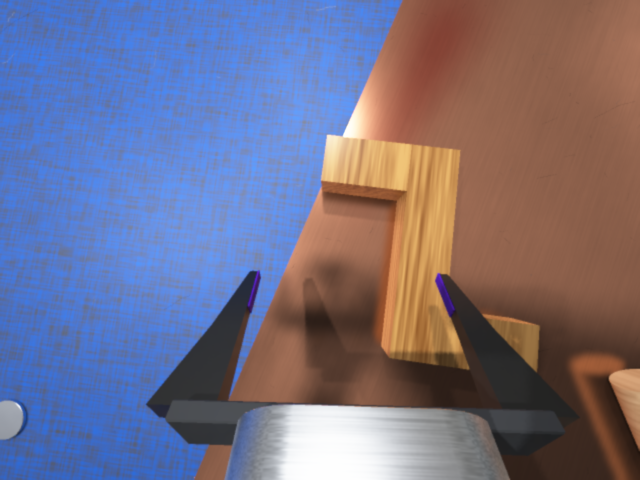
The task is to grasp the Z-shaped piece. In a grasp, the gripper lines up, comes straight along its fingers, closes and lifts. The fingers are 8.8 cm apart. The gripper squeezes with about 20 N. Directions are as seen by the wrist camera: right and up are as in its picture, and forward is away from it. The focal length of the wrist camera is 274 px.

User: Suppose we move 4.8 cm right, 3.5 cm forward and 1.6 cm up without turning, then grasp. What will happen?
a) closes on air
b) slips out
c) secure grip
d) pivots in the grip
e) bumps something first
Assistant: c
